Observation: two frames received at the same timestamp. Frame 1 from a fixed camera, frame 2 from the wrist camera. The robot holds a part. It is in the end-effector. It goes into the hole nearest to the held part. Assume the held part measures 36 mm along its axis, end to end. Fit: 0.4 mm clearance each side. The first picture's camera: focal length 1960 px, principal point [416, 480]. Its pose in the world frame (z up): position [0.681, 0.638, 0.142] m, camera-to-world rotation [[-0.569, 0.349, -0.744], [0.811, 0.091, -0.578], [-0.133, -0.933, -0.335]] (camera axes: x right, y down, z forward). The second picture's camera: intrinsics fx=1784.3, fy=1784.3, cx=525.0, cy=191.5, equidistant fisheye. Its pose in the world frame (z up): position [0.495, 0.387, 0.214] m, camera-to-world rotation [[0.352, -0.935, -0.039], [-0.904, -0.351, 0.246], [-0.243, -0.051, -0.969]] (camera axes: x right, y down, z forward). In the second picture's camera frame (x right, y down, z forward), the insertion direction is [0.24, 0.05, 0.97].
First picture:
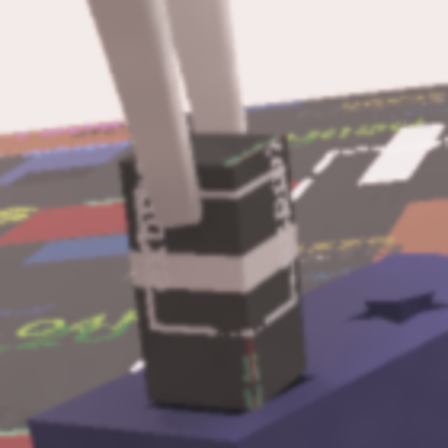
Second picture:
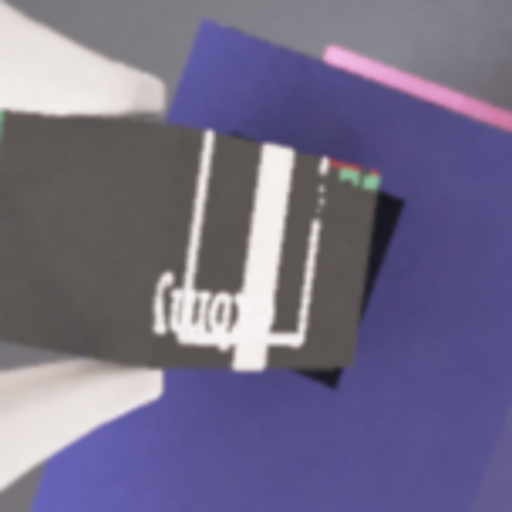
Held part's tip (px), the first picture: [228, 384]
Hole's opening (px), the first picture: [231, 391]
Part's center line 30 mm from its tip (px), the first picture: [208, 187]
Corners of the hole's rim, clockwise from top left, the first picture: [143, 407], [224, 368], [318, 376], [238, 416]
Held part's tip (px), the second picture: [278, 257]
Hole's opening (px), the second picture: [282, 259]
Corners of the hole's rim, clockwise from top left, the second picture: [231, 130], [406, 200], [335, 390], [165, 314]
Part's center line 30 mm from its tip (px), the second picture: [104, 236]
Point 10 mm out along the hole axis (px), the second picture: [239, 257]
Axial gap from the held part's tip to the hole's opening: 1.2 mm
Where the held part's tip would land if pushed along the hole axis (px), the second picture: [283, 257]
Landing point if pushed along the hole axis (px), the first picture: [230, 392]
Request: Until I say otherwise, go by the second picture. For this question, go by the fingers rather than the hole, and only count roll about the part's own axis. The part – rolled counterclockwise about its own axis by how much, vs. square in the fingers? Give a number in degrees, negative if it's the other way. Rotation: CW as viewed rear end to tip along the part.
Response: -6
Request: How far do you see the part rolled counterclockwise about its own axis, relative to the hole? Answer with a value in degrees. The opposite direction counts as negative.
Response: +14
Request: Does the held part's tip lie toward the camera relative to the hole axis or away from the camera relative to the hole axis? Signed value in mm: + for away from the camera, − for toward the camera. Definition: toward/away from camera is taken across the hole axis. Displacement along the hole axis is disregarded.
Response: -0.1
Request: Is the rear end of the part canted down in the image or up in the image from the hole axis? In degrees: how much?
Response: Up, 2°
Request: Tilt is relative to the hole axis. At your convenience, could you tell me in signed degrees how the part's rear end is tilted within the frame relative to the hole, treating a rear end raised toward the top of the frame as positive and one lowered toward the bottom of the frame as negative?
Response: +2°
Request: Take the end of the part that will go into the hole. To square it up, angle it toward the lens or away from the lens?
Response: Away from the lens
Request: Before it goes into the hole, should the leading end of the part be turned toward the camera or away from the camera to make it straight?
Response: away
